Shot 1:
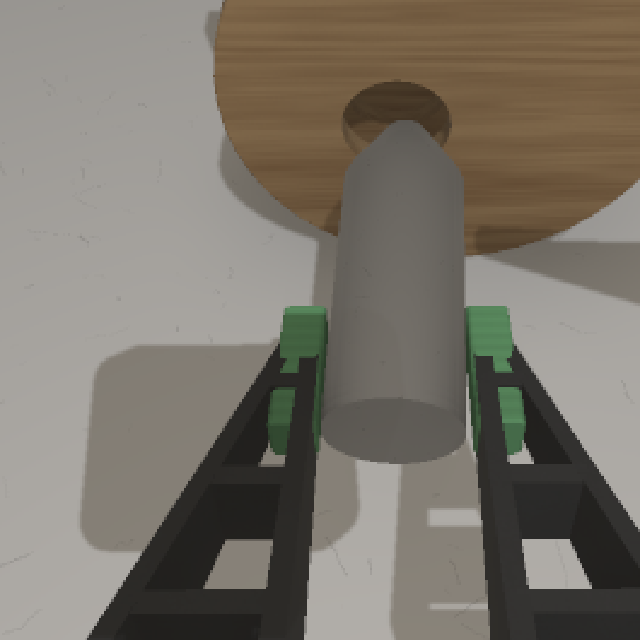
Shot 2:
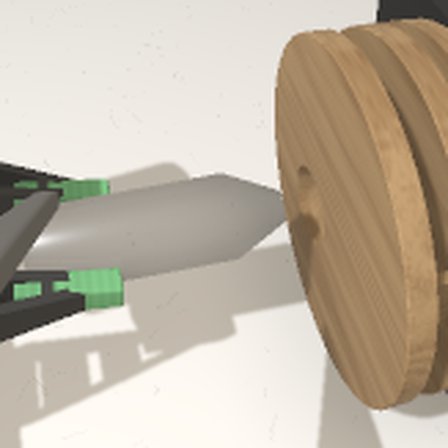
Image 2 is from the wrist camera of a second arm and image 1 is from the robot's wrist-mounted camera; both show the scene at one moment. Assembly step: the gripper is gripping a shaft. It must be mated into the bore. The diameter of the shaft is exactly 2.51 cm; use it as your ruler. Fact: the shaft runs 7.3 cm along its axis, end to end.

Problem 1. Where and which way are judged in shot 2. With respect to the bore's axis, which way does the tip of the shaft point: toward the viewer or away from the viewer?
toward

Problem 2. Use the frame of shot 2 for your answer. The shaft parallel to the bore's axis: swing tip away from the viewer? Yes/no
yes

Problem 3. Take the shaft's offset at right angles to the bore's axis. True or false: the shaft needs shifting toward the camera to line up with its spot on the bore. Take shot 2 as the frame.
False

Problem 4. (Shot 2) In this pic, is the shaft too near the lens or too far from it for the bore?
Too near

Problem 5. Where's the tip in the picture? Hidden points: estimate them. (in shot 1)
(405, 136)

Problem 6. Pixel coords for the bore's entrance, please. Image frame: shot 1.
(396, 126)

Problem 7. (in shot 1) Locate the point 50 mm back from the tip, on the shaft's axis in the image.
(397, 324)

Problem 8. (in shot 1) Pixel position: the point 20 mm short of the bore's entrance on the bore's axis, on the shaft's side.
(396, 187)

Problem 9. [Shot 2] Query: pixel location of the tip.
(281, 206)

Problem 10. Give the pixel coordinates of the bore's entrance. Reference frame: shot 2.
(310, 206)

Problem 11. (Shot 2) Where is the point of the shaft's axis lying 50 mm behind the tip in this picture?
(109, 238)

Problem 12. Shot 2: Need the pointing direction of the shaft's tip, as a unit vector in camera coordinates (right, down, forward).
[0.97, -0.18, 0.17]

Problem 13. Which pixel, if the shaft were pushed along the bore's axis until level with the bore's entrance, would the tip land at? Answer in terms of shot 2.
(313, 199)

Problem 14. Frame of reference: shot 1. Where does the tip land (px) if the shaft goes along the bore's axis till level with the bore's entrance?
(405, 107)

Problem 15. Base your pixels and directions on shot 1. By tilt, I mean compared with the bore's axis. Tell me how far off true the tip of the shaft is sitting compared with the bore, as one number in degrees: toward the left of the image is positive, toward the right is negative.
-2°

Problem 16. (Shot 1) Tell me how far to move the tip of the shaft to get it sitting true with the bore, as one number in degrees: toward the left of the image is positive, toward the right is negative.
2°
